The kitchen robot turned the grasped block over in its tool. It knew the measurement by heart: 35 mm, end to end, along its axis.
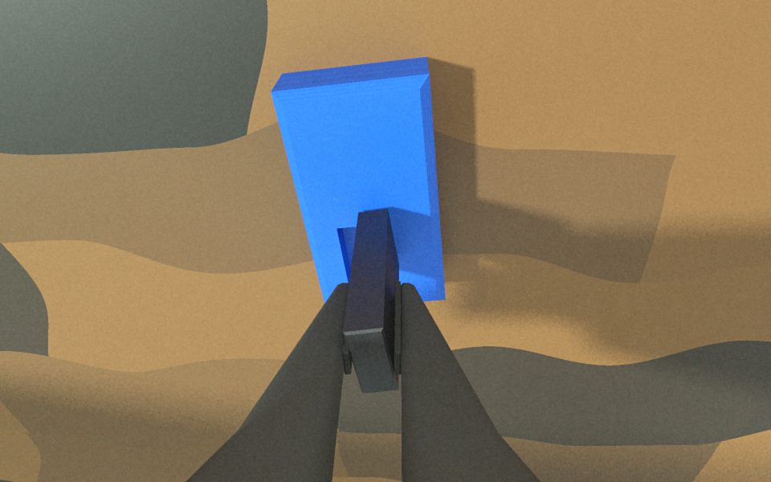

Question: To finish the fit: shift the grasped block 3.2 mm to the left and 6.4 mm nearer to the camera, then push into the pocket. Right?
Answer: Not yet. That move goes the wrong way. Roll the grasped block 3 deg clockwise, as seen from its tail end. Move the grasped block 3.2 mm to the left and 6.4 mm further from the camera. Then push it straight in.
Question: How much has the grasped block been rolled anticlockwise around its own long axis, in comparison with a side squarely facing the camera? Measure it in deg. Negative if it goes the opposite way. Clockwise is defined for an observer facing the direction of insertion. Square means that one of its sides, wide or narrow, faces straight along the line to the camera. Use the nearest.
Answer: +13
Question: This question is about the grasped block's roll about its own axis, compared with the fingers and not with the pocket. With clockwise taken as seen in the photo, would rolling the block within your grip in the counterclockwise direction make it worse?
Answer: Yes
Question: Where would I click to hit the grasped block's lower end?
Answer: [379, 237]
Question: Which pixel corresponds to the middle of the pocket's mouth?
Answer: [362, 258]
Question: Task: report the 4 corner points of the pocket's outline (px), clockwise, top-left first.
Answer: [336, 228], [377, 224], [386, 285], [349, 288]
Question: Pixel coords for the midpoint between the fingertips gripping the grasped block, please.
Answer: [376, 291]
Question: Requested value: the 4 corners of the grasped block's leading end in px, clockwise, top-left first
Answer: [358, 211], [387, 207], [399, 262], [371, 265]
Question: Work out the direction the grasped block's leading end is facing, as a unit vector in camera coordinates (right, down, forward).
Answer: [0.02, -0.58, 0.82]
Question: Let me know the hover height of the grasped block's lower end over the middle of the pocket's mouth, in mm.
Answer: 0.7
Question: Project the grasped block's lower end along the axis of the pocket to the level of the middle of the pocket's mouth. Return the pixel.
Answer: [379, 235]
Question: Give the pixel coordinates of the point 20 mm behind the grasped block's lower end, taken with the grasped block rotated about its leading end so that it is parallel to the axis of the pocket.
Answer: [375, 301]
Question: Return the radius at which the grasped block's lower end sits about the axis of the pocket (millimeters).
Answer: 7.1
